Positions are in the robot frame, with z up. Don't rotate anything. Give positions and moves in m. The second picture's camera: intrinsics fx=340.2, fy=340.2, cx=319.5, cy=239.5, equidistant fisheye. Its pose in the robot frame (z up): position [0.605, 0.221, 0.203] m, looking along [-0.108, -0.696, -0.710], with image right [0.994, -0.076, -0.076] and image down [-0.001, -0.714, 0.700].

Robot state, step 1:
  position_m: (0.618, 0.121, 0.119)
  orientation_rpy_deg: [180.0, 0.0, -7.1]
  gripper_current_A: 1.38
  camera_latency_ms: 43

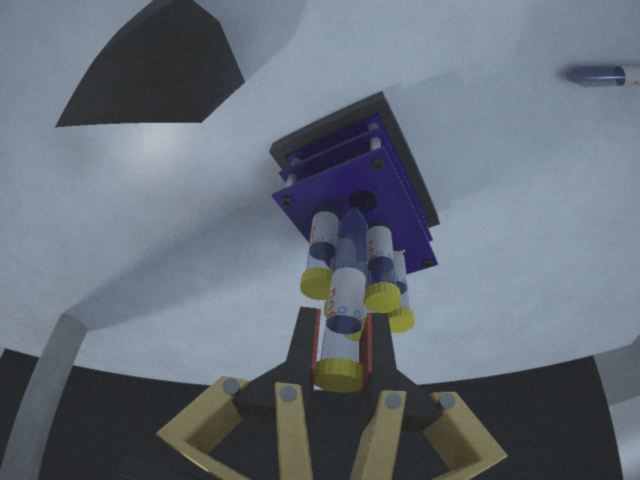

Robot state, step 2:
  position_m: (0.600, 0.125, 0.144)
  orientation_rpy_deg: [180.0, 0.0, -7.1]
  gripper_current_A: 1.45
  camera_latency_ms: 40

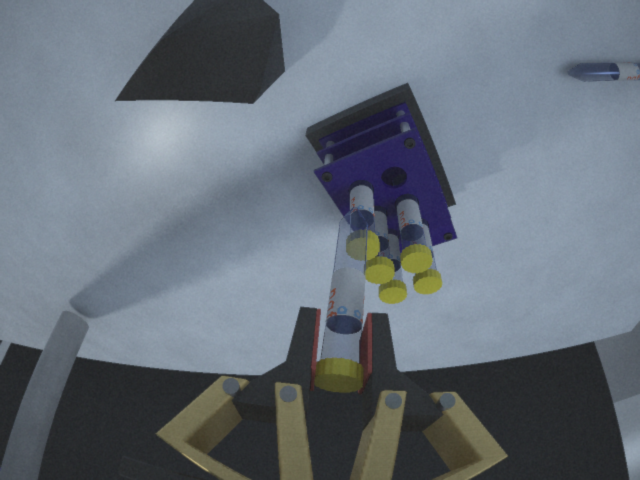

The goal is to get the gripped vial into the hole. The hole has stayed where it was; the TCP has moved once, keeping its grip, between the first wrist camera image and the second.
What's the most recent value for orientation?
[180.0, 0.0, -7.1]
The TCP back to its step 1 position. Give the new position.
(0.618, 0.121, 0.119)
